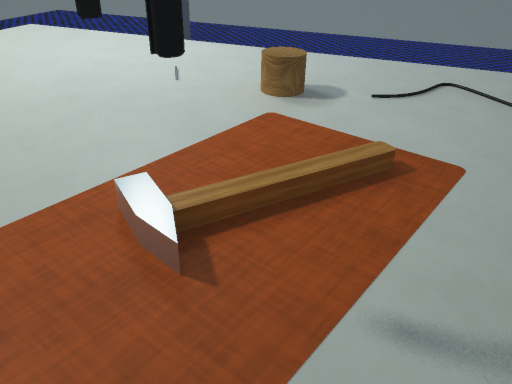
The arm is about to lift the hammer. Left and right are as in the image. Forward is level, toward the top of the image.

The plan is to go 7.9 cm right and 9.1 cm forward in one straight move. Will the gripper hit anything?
No
